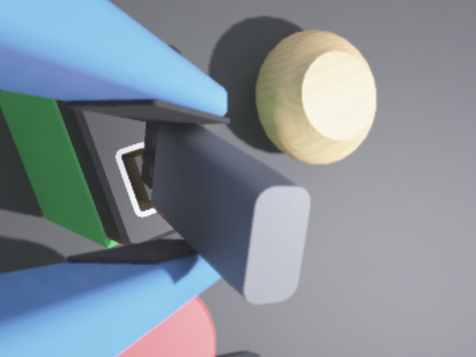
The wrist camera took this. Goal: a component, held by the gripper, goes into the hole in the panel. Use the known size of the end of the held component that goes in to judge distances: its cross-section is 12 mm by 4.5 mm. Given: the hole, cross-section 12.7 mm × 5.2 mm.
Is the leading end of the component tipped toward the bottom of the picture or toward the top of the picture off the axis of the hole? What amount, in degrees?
up, 14°

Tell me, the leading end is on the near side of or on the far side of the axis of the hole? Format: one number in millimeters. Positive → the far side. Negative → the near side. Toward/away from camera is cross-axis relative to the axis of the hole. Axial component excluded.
-2.4

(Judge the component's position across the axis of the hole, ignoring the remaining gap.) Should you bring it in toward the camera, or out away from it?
Out away from it

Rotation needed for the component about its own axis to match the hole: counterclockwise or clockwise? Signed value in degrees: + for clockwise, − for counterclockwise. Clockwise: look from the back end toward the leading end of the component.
-20

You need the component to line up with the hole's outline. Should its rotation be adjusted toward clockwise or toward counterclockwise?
It should be adjusted toward counterclockwise.

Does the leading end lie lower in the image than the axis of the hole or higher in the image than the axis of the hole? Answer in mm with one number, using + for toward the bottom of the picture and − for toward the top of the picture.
-6.1

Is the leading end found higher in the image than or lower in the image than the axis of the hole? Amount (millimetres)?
higher, 6.1 mm
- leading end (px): (155,150)
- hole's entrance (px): (142,179)
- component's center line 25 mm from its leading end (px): (204,188)
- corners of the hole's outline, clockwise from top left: (120,154), (144,146), (163,203), (140,212)
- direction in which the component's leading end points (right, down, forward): [-0.56, -0.28, 0.78]
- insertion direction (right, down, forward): [-0.59, -0.05, 0.81]
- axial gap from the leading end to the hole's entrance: 12.9 mm
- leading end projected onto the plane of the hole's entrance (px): (133,149)
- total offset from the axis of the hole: 6.5 mm
